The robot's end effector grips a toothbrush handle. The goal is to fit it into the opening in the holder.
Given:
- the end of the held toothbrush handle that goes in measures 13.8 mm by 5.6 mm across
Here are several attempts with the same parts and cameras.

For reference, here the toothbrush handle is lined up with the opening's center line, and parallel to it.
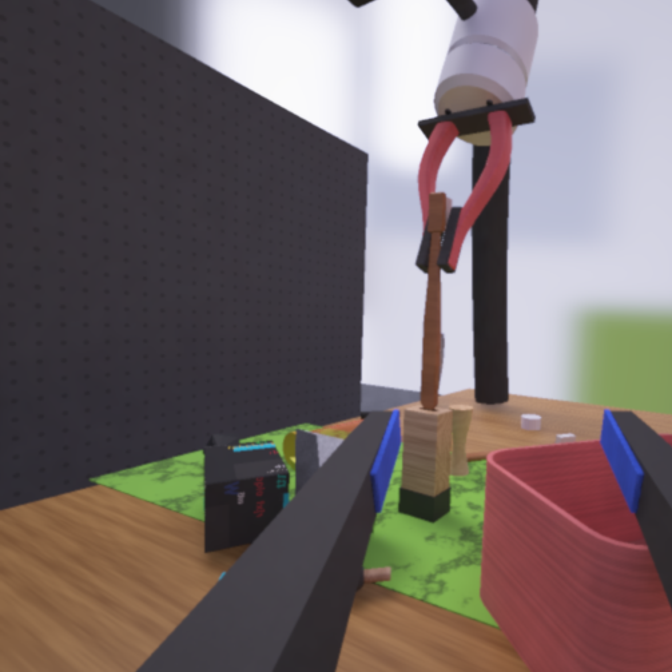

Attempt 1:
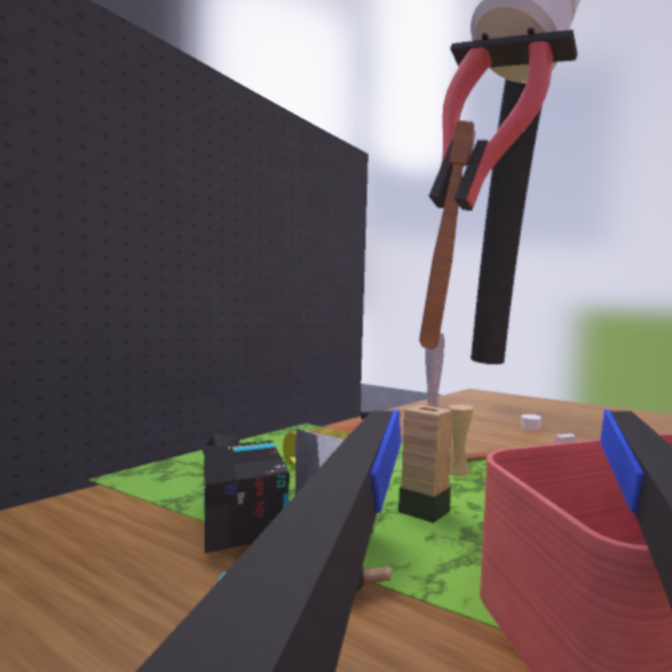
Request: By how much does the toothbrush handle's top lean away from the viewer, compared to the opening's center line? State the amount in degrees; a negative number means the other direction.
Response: -5
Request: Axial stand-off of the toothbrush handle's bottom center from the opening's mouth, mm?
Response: 41.8 mm

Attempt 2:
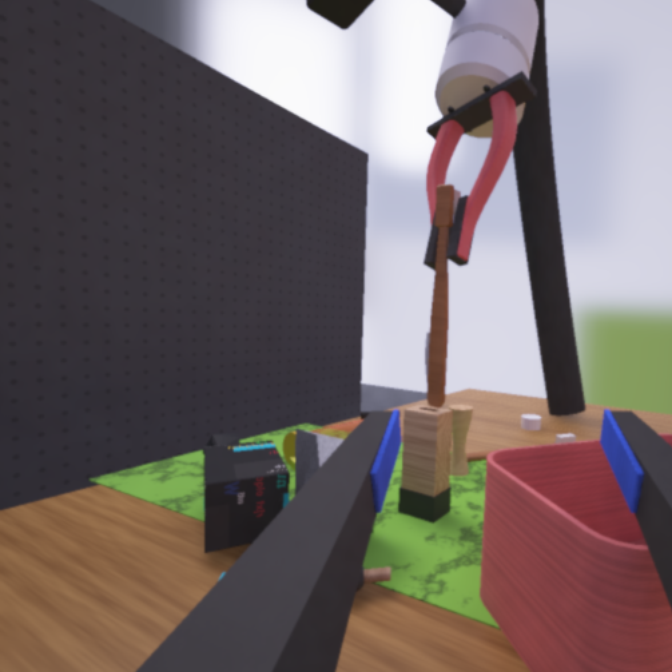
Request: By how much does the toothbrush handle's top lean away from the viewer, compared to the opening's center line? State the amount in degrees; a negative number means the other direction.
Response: -3
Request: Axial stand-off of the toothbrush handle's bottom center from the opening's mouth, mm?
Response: 2.8 mm

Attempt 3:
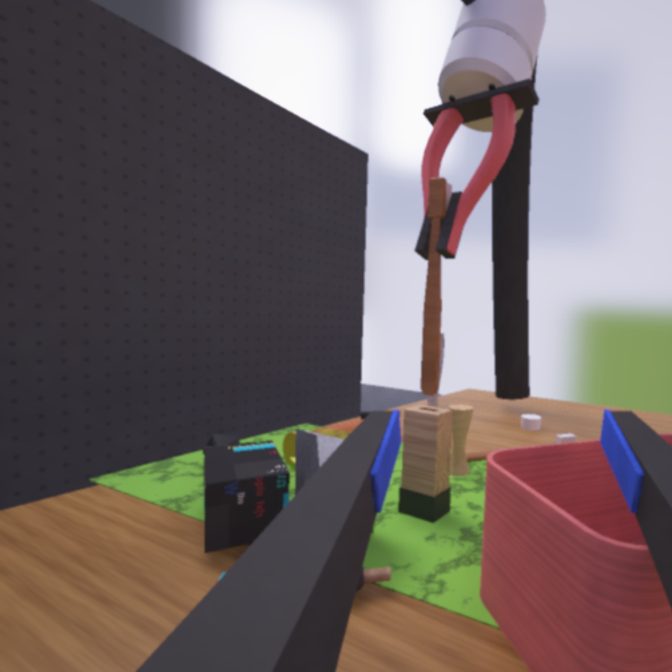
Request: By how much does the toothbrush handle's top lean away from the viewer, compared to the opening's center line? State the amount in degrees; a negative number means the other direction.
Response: 0
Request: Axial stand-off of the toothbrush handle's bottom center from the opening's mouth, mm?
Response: 9.8 mm

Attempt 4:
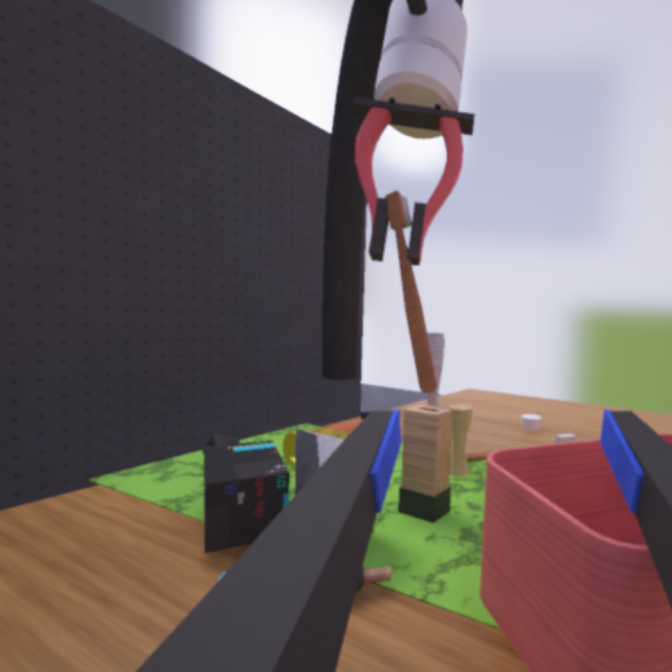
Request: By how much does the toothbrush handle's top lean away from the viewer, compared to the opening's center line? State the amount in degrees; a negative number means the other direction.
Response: 10
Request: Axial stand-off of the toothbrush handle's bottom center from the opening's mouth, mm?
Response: 10.9 mm

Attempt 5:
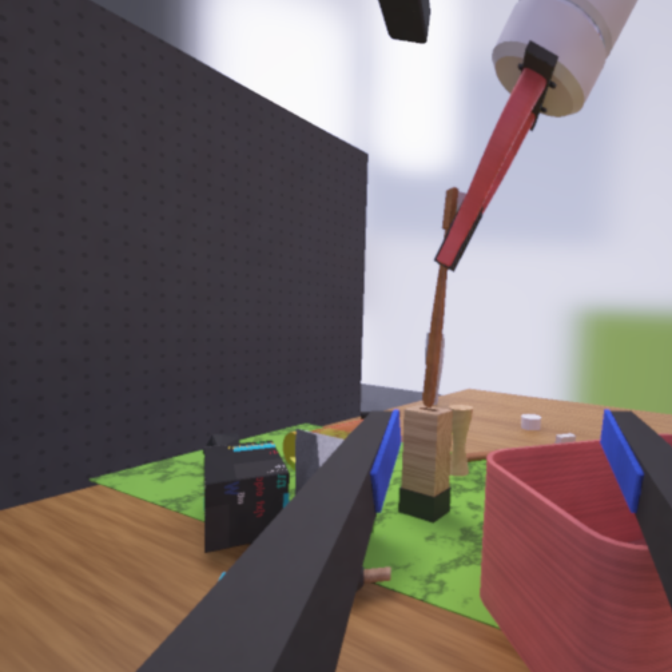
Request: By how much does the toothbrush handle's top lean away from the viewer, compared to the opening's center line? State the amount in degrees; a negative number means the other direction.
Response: -3
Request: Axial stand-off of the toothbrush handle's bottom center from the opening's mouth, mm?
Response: 2.4 mm

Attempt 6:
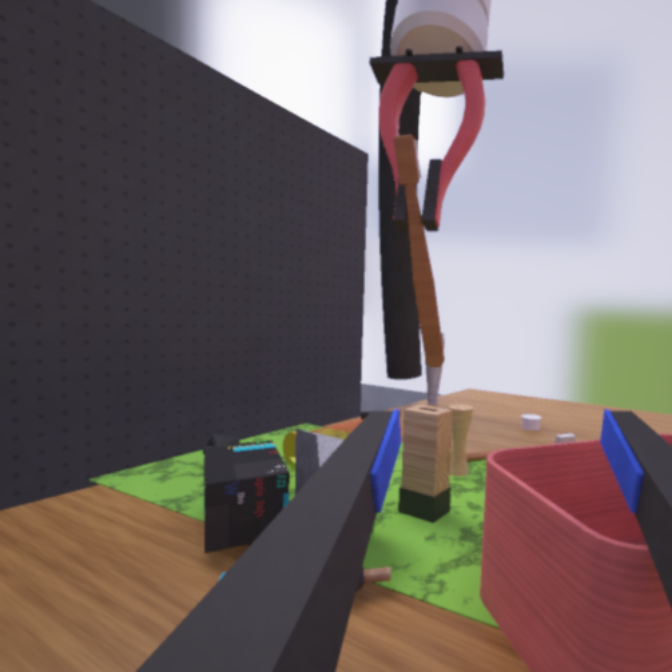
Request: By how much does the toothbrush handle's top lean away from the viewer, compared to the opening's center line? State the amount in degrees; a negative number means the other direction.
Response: -16
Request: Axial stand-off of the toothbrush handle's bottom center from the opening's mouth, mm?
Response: 28.8 mm

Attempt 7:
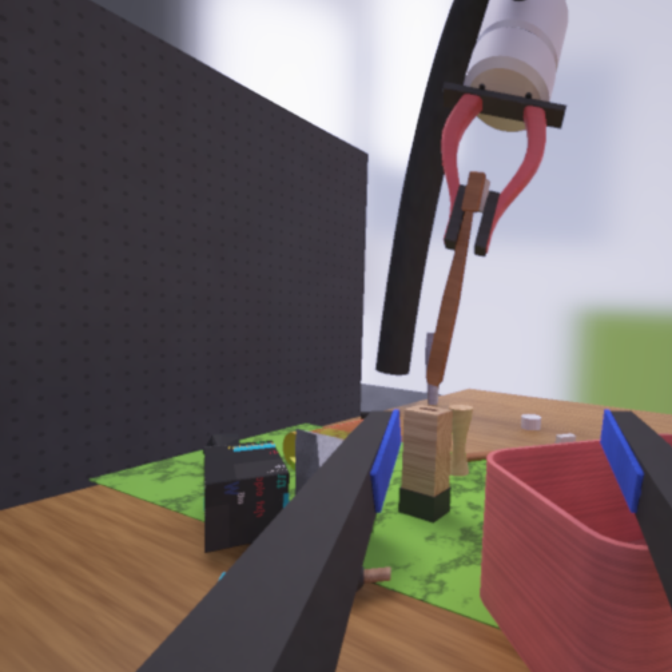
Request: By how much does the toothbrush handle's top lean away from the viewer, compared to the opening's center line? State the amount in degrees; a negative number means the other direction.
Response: -2
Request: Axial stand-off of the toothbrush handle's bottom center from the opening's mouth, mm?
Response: 16.7 mm
